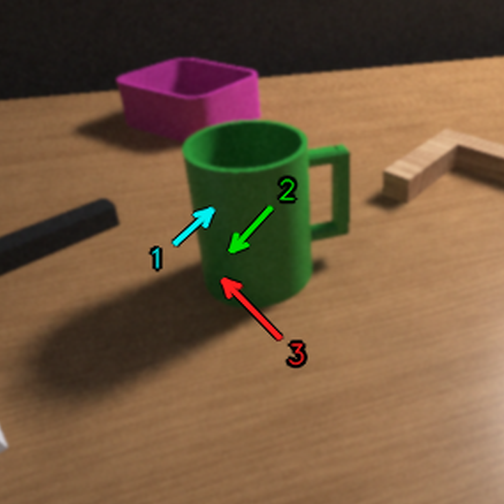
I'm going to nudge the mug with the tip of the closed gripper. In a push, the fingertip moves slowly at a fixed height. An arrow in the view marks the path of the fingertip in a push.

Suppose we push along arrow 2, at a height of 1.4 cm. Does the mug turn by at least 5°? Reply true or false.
true
